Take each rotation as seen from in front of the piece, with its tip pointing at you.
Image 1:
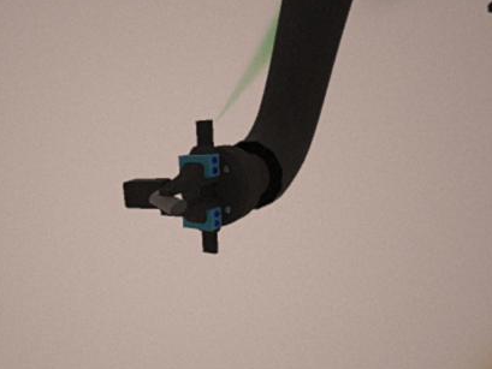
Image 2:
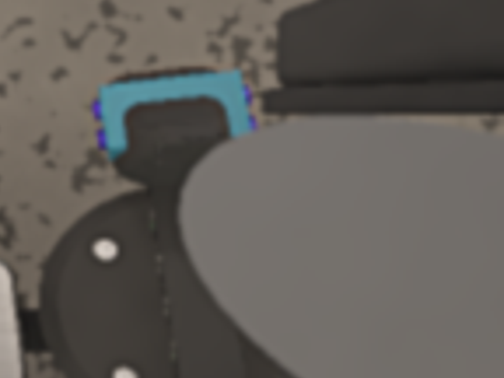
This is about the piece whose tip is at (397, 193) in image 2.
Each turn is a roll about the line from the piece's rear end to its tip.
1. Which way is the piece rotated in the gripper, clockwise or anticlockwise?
anticlockwise
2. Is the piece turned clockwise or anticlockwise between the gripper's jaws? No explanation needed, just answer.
anticlockwise
